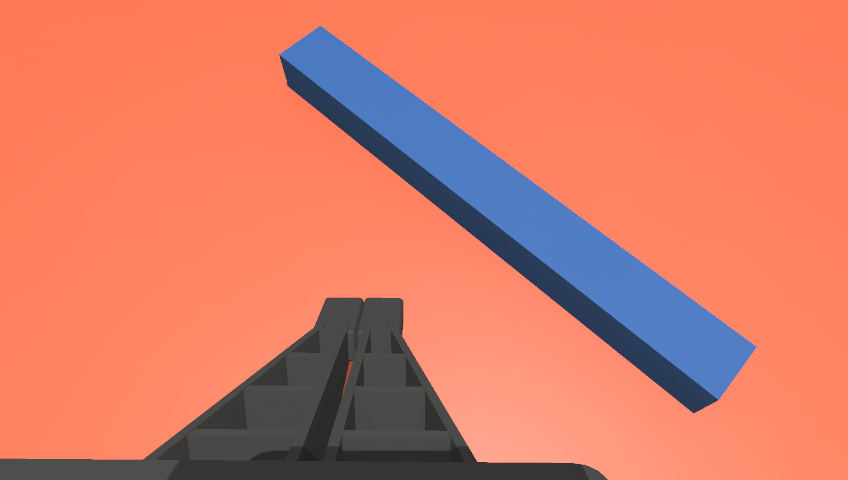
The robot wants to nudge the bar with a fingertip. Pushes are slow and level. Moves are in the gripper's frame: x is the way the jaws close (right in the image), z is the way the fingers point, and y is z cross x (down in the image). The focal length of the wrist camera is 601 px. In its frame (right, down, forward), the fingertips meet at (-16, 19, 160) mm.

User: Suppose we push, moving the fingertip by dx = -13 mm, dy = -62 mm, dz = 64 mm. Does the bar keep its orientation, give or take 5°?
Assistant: No.
